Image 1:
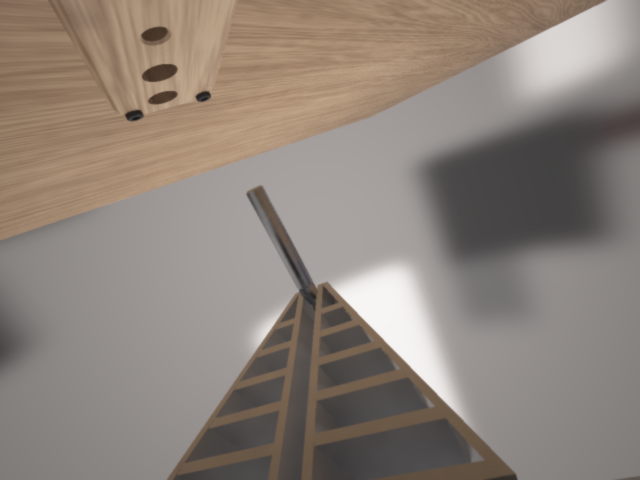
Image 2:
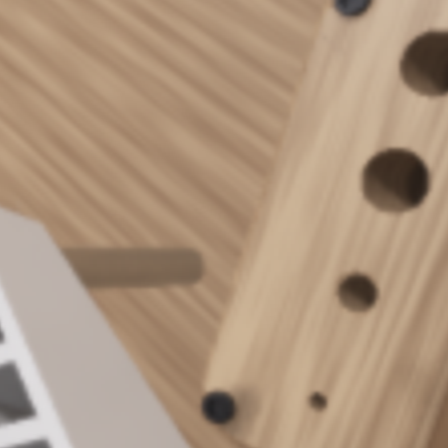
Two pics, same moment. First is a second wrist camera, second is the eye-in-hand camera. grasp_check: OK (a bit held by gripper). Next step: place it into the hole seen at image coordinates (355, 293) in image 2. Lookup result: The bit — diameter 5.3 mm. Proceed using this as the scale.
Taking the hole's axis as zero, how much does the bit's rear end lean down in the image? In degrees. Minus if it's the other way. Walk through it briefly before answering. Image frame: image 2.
Leading end at (189, 266)
20 mm back along its center line: (96, 268)
If it were straight, that would be at (103, 266)
The difference has a component of 1.4 px down in the image
At about 8.07 px/mm, that's 1.4 / 8.07 = 0.2 mm
Its rear end leans asin(0.2 / 20) = 1° that way, so its leading end points up in the image
=> 1
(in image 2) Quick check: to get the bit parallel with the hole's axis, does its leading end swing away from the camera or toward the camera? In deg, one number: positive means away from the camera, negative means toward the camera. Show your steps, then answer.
Leading end at (189, 266)
20 mm back along its center line: (96, 268)
If it were straight, that would be at (103, 266)
The difference has a component of 7.1 px away from the camera
At about 6.94 px/mm, that's 7.1 / 6.94 = 1.0 mm
Its rear end leans asin(1.0 / 20) = 3° that way, so its leading end points toward the camera
=> 3
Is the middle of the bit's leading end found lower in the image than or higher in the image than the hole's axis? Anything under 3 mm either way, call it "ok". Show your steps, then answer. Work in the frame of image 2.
Leading end at (189, 266), hole at (355, 293)
Gap along the axis ≈ 39.7 mm
Pushed straight in, it lands at (322, 266)
Its miss has a component of 28.3 px up in the image
Scale that way ≈ 6.41 px/mm
Offset = 28.3 / 6.41 = 4.4 mm
=> Higher
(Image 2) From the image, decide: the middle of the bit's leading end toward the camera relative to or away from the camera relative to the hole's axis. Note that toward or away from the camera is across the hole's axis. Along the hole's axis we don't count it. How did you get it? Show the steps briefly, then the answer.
Image 2: leading end at (189, 266), hole at (355, 293)
Image 1: leading end at (253, 188), hole at (156, 36)
Let g be the gap along the axis, d the offset away from image 2's camera, and s the offset downward in image 2
s ≈ -4.4 mm
In image 2 it looks 19.9 mm out along the axis: 0.39 g + 0.92 d + 0.03 s = 19.9
In image 1 it looks 37.1 mm out along the axis: 0.9 g - 0.08 d - 0.44 s = 37.1
Solving: g = 39.5 mm, d = 5.0 mm
=> Away
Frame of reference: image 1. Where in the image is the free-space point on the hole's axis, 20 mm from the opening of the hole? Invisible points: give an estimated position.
(198, 122)
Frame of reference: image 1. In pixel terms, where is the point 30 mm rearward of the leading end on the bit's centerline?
(301, 277)
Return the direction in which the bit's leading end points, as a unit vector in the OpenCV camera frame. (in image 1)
[-0.43, -0.87, -0.24]
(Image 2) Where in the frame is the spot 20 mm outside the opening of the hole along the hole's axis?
(294, 296)
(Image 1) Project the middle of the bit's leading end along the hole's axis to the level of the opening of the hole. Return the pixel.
(182, 37)
